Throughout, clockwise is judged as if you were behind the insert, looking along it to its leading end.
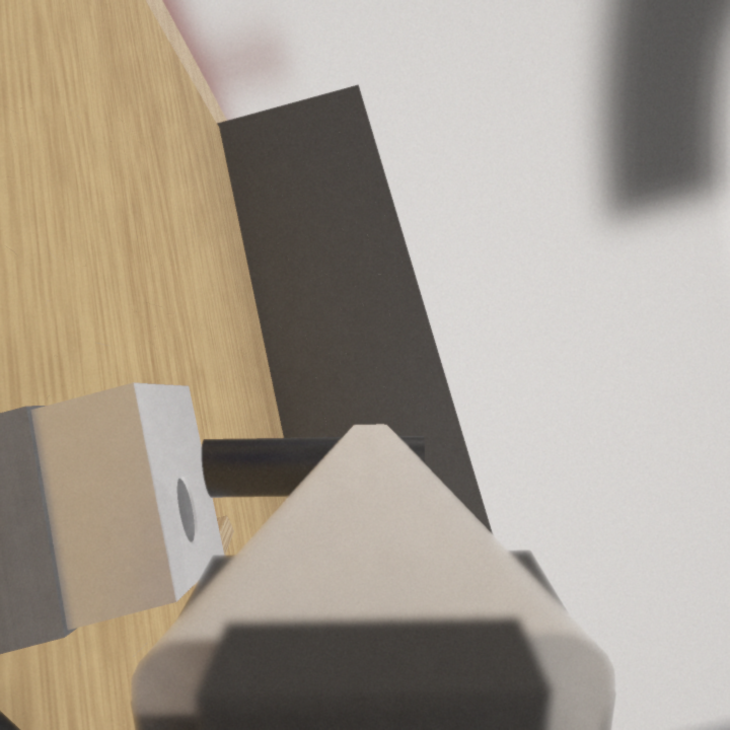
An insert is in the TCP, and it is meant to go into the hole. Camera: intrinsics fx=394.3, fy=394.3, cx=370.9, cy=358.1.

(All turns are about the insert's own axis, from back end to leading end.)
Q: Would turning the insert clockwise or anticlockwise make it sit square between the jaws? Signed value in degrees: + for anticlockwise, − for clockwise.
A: -8

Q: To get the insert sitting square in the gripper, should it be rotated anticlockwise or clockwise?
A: clockwise
